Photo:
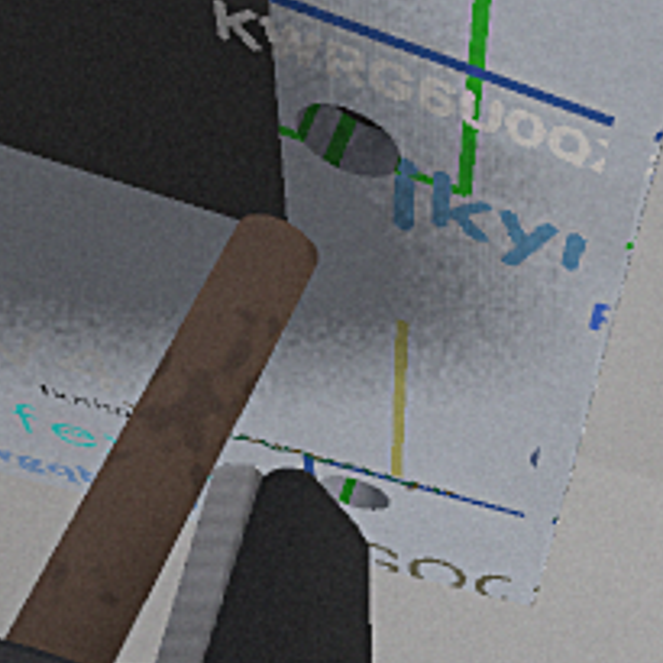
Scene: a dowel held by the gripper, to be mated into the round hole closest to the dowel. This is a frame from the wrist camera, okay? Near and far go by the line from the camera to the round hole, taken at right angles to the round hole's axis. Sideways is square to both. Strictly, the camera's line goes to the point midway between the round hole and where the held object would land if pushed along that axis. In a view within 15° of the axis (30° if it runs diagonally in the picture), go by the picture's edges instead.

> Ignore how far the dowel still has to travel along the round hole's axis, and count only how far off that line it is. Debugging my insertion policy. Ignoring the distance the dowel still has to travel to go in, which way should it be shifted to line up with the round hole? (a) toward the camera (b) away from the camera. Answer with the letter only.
b

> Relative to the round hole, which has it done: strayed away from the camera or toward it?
toward

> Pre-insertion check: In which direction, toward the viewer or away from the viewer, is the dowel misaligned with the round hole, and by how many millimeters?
Toward the viewer, 1.6 mm

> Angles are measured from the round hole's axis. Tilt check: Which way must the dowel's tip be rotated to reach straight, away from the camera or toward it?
The tip must be rotated 4° toward the camera.

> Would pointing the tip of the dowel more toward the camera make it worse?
No

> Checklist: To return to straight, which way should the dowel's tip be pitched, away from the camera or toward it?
The tip should be pitched 4° toward the camera.

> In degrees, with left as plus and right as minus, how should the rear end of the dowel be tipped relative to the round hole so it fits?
-3°

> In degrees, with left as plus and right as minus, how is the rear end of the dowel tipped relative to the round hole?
+3°

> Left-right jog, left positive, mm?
-1.3 mm

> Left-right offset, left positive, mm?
1.3 mm

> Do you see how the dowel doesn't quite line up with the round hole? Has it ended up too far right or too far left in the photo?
It's ended up too far left.
